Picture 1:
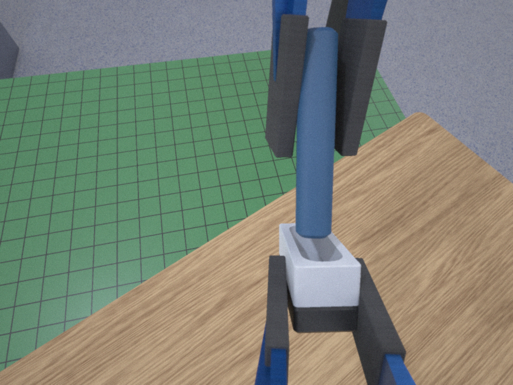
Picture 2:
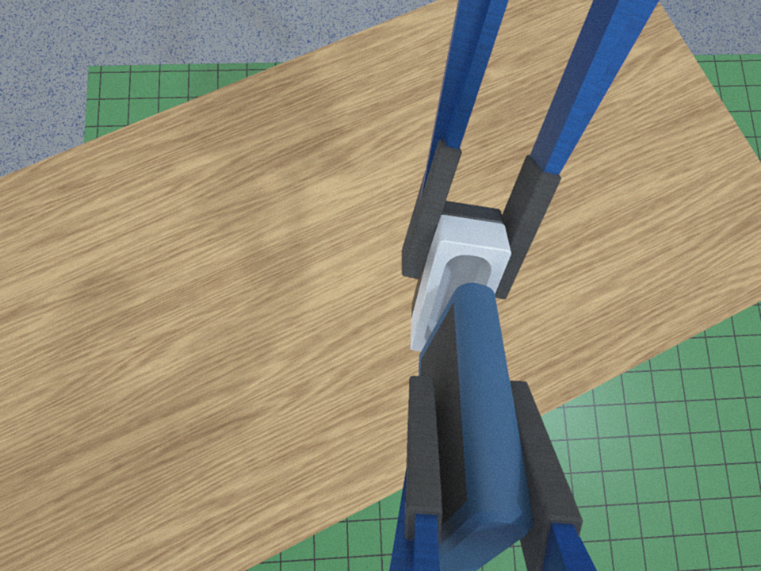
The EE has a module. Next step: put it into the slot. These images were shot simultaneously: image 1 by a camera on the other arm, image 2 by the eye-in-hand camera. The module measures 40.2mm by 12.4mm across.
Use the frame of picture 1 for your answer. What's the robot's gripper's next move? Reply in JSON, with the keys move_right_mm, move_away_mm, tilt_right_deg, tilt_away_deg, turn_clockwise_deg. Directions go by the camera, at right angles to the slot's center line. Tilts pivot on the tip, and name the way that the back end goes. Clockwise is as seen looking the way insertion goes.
{"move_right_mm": 0.6, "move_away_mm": -3.0, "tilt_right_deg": 0, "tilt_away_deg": 0, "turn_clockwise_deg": -9}
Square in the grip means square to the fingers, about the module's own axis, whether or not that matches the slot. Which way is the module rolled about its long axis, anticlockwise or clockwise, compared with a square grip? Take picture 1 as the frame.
clockwise
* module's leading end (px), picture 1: (311, 223)
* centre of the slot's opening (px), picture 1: (312, 240)
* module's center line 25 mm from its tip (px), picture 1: (312, 160)
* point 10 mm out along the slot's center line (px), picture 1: (312, 215)
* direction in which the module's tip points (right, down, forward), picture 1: [0.01, 0.98, 0.18]
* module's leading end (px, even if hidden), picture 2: (454, 326)
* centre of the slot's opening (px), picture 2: (455, 306)
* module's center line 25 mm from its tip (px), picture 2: (458, 391)
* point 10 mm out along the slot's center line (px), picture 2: (457, 328)
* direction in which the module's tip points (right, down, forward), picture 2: [0.07, -0.66, 0.75]
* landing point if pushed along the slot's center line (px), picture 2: (453, 313)
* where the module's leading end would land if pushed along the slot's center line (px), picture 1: (310, 237)
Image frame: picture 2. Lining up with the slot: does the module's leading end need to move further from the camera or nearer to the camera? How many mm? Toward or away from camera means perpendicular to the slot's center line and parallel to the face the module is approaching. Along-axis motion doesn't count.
3.0 mm nearer
